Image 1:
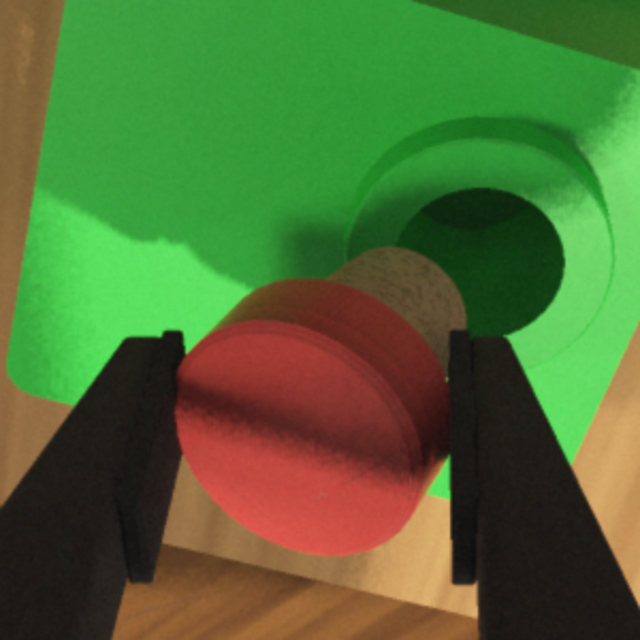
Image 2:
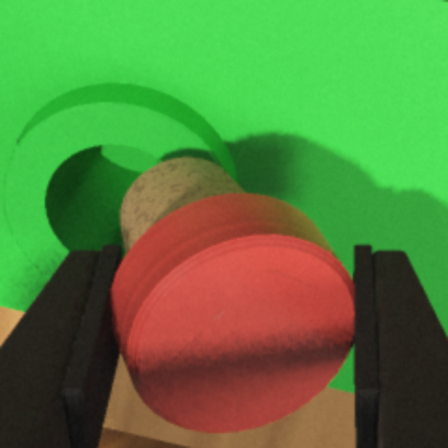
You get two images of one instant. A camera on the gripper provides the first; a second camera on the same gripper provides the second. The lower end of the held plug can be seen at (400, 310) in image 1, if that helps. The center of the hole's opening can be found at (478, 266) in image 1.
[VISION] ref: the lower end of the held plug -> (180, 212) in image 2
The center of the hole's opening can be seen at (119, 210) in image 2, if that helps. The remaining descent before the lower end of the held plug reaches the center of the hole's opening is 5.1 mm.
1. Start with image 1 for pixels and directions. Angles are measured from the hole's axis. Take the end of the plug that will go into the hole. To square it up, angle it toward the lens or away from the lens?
Toward the lens
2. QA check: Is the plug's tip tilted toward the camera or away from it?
The tip is tilted 2° away from the camera.
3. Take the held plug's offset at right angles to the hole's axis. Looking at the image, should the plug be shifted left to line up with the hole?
No
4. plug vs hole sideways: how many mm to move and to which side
9 mm, right
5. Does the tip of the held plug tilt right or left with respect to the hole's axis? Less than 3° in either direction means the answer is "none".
Right
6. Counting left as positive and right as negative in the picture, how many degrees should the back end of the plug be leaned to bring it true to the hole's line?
-21°
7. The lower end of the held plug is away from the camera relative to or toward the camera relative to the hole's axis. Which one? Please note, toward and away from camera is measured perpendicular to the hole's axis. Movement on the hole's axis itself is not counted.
Away
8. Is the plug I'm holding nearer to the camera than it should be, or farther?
It's farther than it should be.
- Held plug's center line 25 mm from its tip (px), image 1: (309, 423)
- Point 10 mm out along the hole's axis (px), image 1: (481, 310)
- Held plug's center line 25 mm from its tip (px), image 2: (236, 320)
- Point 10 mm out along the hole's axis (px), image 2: (108, 250)
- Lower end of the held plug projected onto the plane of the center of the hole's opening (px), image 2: (184, 192)
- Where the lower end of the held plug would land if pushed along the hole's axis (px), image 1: (401, 288)
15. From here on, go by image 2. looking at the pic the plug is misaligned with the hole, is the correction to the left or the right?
to the left
